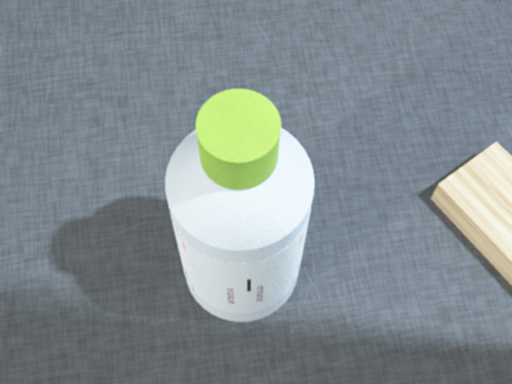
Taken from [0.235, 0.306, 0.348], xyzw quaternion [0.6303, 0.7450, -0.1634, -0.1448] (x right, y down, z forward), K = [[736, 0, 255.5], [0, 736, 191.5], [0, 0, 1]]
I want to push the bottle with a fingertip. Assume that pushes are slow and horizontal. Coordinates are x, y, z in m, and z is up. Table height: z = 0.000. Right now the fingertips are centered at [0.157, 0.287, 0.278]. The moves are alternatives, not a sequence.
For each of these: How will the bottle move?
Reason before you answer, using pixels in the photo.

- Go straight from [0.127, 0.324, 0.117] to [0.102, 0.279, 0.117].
Center of mass: [240, 220]
Path: [350, 206] to [236, 125]
The push is 0.117 m up, and the edge of the base is 0.028 m past the center of mass.
Tipping takes table friction over about 0.2, and most tables have more.
Answer: It starts to tip over.

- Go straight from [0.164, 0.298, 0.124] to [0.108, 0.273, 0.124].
Center of mass: [240, 220]
Path: [261, 291] to [217, 127]
The push is 0.124 m up, and the edge of the base is 0.028 m past the center of mass.
Tipping takes table friction over about 0.2, and most tables have more.
Answer: It starts to tip over.
